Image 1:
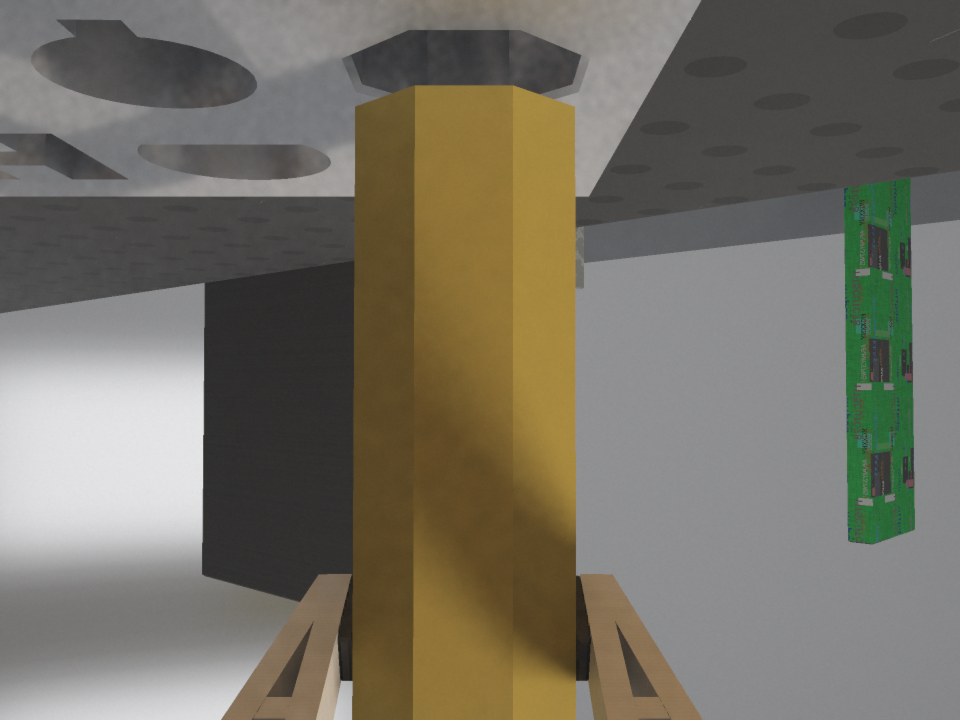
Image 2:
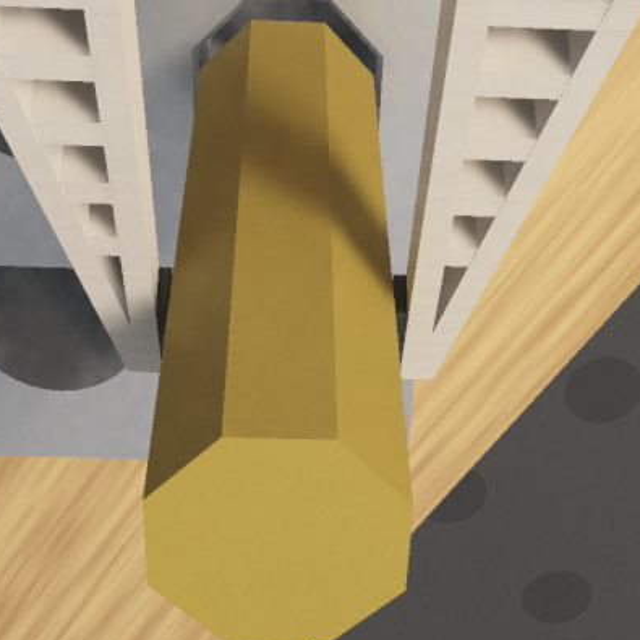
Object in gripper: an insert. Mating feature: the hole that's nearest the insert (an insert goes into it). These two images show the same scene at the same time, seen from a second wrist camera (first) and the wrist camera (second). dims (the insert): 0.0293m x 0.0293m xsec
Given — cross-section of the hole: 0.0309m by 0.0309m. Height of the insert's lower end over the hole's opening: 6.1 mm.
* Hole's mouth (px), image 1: (466, 76)
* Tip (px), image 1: (465, 119)
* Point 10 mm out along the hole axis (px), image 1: (466, 147)
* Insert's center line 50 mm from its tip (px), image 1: (465, 478)
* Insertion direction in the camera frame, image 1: [0.00, -1.00, 0.03]
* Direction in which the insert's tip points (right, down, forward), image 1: [0.00, -1.00, 0.03]
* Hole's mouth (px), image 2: (287, 91)
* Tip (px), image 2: (286, 106)
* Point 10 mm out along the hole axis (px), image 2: (287, 114)
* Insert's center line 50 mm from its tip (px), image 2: (283, 246)
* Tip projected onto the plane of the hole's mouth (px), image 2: (286, 92)
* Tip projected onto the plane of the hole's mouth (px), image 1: (465, 76)
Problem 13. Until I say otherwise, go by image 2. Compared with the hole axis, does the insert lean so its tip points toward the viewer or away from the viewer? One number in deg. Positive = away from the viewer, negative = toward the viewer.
-0.1
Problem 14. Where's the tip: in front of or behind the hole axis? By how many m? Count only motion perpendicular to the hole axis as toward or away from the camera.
Behind, 0.0002 m
